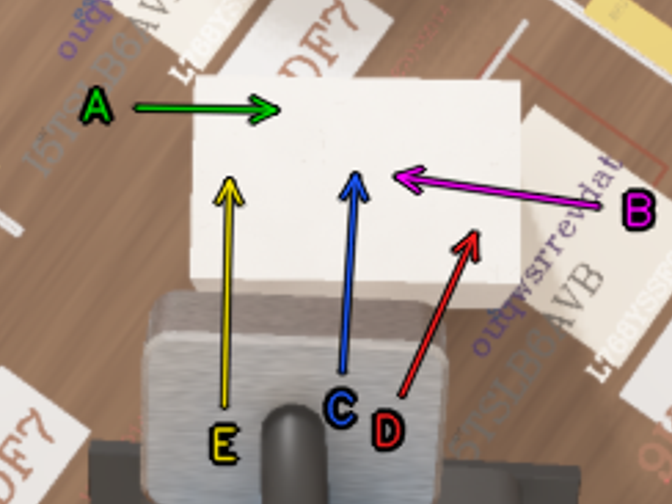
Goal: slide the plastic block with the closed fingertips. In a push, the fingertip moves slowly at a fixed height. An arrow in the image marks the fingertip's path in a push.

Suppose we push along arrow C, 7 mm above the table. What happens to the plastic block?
It slides along with almost no turn.
